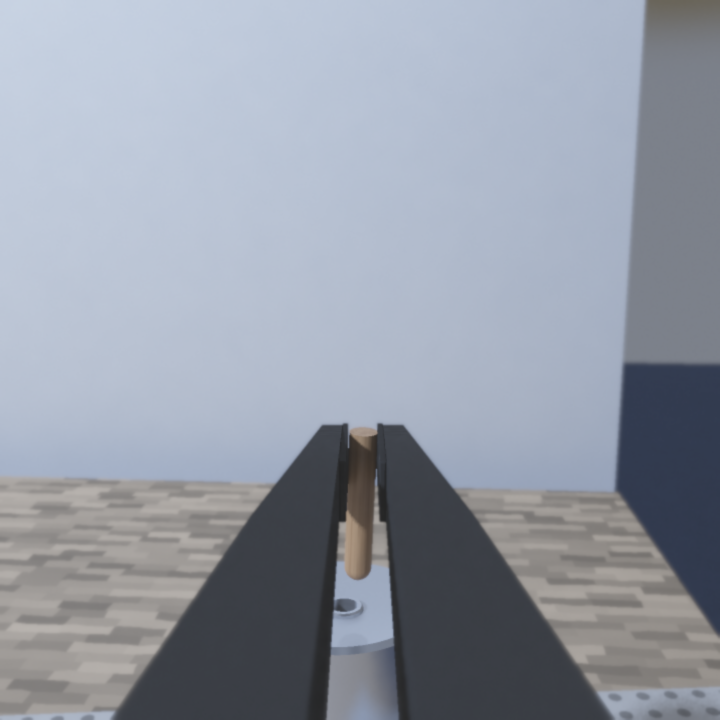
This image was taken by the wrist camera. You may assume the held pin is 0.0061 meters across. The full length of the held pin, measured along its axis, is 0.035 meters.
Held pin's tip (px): [357, 578]
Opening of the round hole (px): [343, 605]
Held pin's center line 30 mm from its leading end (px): [362, 452]
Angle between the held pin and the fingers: 86.6°
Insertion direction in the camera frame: [0.00, 0.98, 0.19]
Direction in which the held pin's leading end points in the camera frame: [-0.04, 0.97, 0.24]
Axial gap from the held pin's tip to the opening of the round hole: 8.0 mm
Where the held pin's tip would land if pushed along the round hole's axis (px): [357, 611]

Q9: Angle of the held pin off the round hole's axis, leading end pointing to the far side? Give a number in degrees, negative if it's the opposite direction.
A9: 3.3

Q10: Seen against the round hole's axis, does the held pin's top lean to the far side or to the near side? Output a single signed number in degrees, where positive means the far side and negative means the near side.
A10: -3.3

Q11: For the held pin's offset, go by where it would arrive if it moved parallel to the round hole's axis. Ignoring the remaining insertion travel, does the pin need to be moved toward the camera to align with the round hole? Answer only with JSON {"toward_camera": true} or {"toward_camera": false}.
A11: {"toward_camera": false}

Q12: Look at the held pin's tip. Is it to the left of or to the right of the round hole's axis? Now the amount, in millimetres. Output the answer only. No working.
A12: Right, 3.1 mm

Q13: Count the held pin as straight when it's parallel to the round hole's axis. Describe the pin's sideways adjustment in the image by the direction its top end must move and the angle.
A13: Left, 2.2°

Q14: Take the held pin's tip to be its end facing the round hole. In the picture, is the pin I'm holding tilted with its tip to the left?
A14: Yes
